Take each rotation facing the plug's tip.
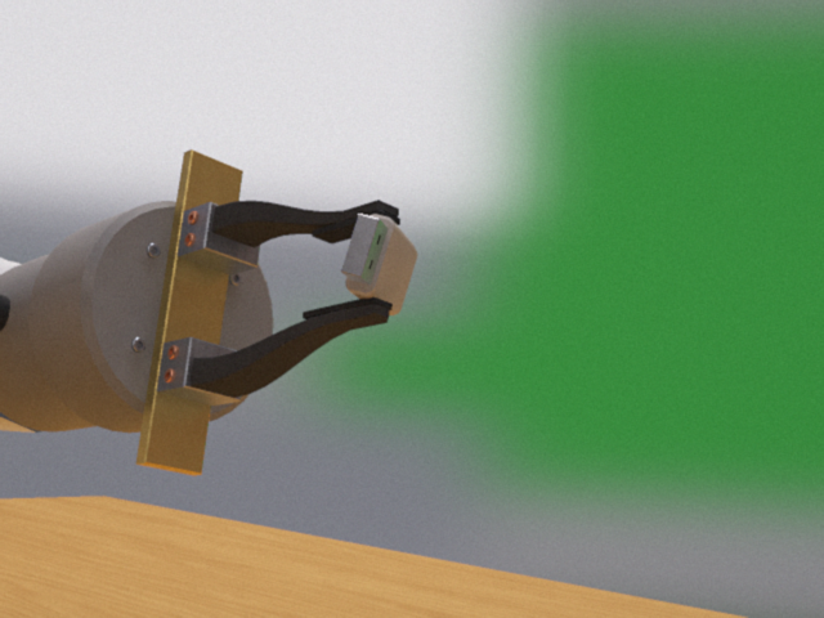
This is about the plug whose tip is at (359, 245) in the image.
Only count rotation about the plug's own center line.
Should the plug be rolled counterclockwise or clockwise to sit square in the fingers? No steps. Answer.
Counterclockwise
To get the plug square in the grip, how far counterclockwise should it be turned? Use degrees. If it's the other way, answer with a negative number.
+14
